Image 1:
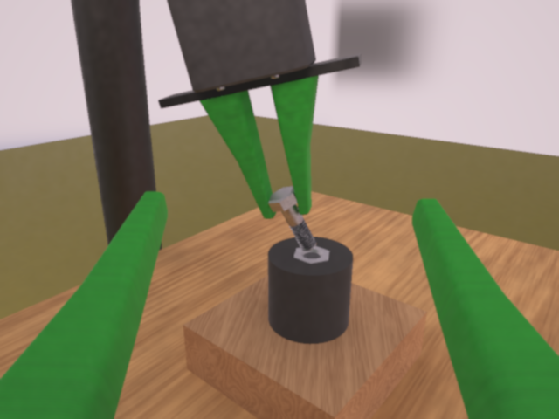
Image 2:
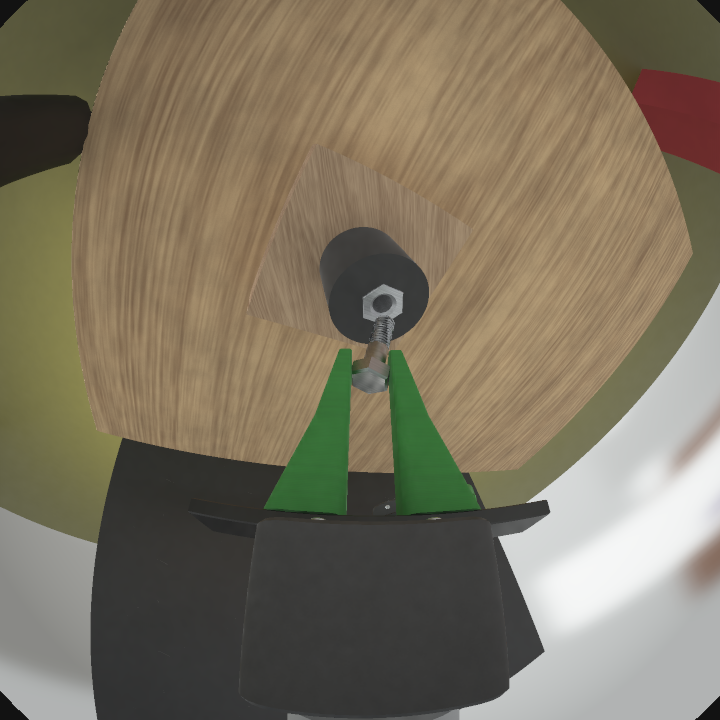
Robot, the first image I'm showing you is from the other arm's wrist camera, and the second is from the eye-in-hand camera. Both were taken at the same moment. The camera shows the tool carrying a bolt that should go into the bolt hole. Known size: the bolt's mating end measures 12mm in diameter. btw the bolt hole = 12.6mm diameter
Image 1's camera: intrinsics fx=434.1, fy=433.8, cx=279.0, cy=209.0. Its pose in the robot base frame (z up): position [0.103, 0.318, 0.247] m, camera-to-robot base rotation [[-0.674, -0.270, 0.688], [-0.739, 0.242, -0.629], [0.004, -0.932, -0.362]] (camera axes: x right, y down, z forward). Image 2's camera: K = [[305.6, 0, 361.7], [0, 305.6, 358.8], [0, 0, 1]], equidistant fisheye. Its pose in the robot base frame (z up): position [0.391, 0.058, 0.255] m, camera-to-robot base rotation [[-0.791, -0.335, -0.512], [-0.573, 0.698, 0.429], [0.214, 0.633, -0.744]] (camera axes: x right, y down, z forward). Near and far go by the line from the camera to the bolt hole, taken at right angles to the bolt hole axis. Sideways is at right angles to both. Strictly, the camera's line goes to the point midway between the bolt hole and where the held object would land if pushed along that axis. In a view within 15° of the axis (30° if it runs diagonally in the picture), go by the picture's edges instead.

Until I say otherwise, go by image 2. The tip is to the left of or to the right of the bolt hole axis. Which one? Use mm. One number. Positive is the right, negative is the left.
-3.8
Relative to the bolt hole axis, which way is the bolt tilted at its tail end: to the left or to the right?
left
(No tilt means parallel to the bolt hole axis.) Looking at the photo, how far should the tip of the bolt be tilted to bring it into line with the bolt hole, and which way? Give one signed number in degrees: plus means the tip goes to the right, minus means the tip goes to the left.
-27°
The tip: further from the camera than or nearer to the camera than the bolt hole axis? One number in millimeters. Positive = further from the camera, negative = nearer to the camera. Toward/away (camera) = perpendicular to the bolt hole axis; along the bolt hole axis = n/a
5.1
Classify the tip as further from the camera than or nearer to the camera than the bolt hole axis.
further
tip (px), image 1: [309, 246]
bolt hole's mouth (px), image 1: [311, 253]
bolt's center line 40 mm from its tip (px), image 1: [284, 200]
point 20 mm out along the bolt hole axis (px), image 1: [312, 228]
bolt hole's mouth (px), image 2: [383, 305]
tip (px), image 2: [385, 322]
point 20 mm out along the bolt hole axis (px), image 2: [393, 323]
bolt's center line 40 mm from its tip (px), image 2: [371, 373]
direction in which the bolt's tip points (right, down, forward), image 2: [0.23, -0.74, 0.64]
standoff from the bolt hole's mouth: 8.8 mm
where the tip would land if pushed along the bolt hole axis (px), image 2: [381, 314]
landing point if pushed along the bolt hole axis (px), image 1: [309, 257]
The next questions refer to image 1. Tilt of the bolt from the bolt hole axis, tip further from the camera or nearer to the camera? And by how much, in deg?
further, 6°
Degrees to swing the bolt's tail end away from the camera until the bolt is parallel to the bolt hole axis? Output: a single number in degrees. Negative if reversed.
6
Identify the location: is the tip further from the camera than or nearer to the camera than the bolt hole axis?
nearer
